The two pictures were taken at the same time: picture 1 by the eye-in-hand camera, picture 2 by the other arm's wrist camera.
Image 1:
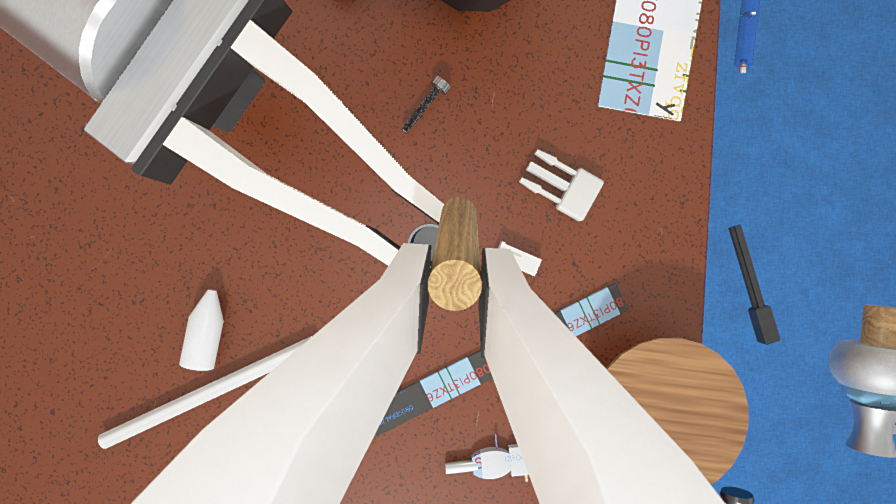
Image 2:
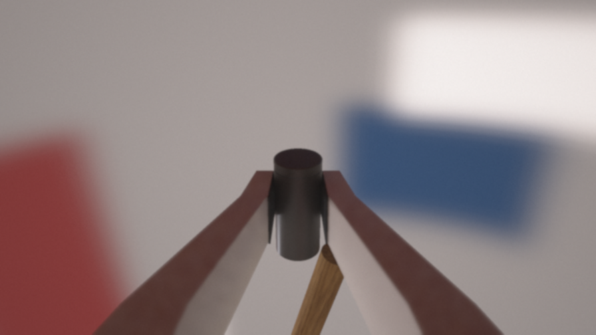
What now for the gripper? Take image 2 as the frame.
Swing the gripped part's tail end 13 deg to the right and 5 deg toward the viewer, pivoting on its leading end. Shift the gripped part 16 mm to the left and 3 mm toward the viewer. Then guide it straight in.
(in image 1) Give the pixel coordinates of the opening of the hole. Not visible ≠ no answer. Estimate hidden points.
[429, 246]
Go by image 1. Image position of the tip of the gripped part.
[458, 214]
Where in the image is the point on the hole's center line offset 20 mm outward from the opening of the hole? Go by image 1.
[429, 248]
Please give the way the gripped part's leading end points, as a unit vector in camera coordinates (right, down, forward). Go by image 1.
[0.03, -0.28, 0.96]
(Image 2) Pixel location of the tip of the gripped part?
[336, 253]
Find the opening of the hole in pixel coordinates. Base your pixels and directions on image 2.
[297, 247]
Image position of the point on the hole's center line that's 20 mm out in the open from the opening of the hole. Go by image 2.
[297, 285]
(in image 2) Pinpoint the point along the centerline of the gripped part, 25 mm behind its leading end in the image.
[321, 293]
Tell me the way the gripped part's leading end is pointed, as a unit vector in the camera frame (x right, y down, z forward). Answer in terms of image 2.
[0.22, -0.82, -0.53]
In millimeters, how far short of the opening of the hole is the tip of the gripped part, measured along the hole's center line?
4 mm
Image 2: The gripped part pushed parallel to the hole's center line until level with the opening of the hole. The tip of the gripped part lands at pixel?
[337, 244]
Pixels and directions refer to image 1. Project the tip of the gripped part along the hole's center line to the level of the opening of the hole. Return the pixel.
[458, 214]
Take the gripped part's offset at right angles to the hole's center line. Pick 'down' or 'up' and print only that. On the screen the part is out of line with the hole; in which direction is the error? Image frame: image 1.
up
